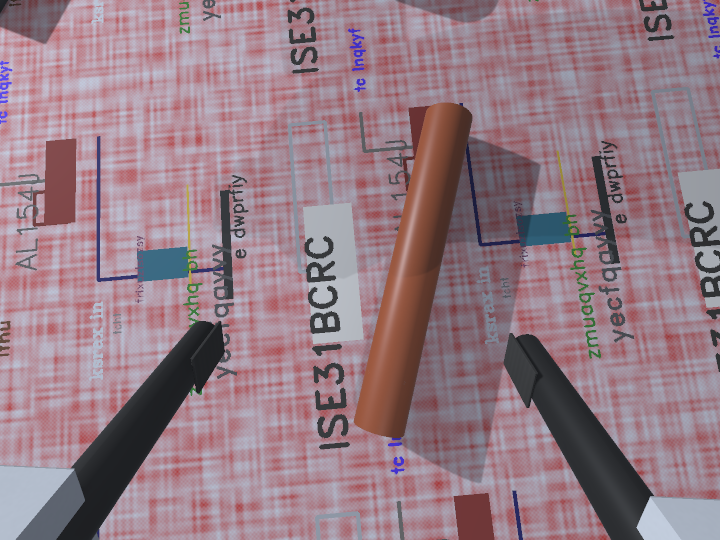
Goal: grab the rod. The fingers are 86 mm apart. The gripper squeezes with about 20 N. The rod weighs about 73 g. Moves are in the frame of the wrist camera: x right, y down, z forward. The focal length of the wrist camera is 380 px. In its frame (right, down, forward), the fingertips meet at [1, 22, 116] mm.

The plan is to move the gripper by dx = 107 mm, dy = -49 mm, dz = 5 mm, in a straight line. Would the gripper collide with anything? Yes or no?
No

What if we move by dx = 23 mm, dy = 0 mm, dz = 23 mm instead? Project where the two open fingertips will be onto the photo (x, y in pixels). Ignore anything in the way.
[307, 325] and [544, 335]

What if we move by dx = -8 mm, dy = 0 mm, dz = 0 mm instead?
[198, 336] and [480, 348]

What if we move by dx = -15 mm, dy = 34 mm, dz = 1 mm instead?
[176, 446] and [455, 459]

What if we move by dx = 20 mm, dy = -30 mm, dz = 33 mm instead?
[305, 244] and [525, 252]
